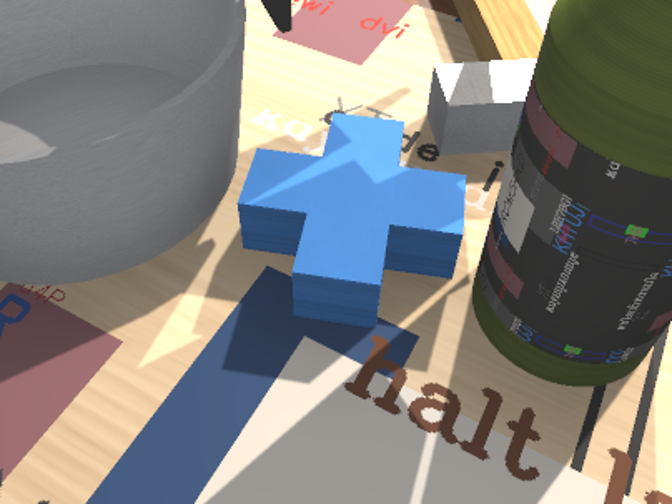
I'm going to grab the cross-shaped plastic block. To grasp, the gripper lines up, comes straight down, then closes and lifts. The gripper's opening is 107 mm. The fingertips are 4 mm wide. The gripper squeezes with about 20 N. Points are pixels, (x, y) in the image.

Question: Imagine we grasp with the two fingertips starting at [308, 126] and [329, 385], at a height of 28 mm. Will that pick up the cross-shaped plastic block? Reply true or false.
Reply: false
